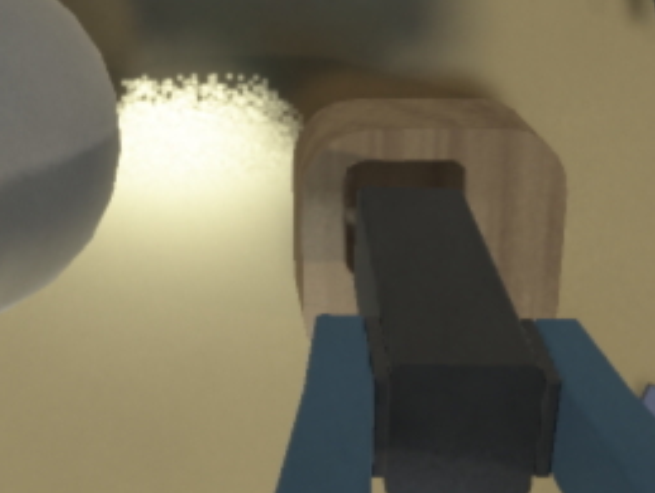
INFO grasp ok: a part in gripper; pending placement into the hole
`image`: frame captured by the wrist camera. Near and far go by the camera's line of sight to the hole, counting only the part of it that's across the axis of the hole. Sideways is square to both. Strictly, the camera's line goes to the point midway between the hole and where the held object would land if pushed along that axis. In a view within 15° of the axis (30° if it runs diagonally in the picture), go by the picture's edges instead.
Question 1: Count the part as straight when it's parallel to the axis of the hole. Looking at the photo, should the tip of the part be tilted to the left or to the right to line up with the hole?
To the left.
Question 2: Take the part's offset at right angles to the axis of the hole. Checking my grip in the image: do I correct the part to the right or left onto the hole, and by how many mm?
Right, 0.9 mm
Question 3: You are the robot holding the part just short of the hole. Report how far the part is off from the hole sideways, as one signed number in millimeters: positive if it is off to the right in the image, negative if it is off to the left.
-0.9 mm
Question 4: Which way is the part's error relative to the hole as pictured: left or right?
Left
